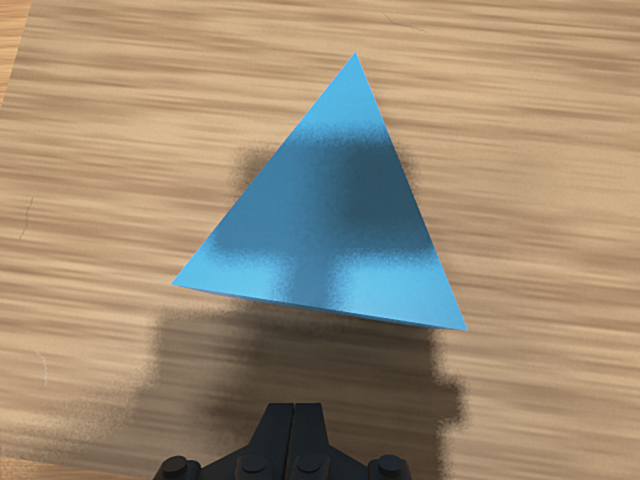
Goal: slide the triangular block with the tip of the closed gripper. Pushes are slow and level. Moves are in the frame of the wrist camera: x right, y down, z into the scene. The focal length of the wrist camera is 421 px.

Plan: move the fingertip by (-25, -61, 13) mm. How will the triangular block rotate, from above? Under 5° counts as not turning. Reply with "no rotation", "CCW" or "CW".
CW

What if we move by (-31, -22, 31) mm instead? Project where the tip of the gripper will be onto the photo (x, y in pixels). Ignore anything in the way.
(206, 322)

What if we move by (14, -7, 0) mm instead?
(350, 405)

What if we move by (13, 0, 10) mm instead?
(343, 417)

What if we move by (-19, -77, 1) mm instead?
(222, 132)
